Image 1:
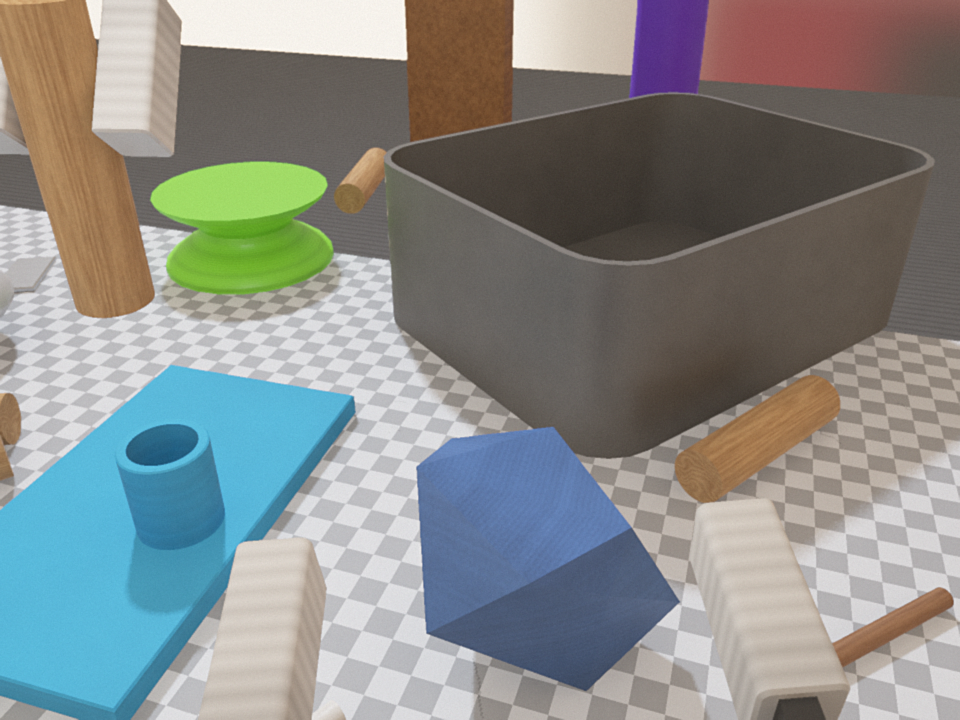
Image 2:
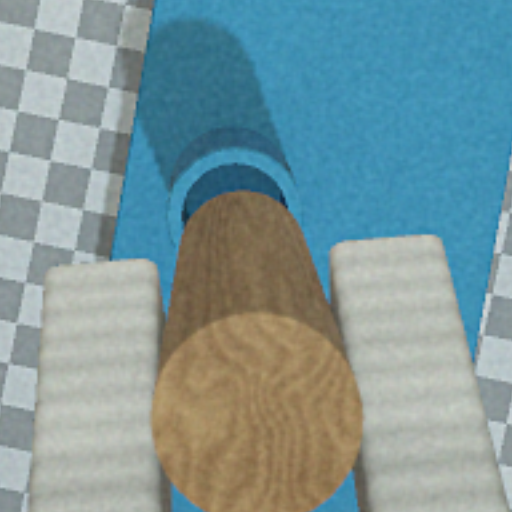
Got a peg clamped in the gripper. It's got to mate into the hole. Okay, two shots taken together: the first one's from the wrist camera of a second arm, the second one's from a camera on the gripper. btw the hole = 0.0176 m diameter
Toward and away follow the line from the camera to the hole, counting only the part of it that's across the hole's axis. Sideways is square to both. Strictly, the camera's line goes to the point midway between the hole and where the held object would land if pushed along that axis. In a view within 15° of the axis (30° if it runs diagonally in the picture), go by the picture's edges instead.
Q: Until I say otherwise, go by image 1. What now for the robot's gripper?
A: Tilt the peg's back end 2.2° away from the camera, pivoting on its leading end. Move the peg 2.1 mm right and 3.5 mm away from the camera. Then slide it straight in.
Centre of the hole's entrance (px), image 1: (162, 444)
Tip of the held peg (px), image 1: (115, 299)
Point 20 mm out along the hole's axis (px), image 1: (145, 377)
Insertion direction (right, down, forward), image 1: [0.00, 0.86, 0.51]
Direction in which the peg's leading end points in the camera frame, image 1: [-0.01, 0.84, 0.55]
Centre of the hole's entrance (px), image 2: (235, 216)
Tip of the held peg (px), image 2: (242, 254)
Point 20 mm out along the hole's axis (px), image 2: (238, 244)
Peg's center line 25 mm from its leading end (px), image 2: (246, 302)
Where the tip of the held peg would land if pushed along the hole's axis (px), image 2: (234, 191)
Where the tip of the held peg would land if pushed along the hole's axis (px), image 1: (155, 454)
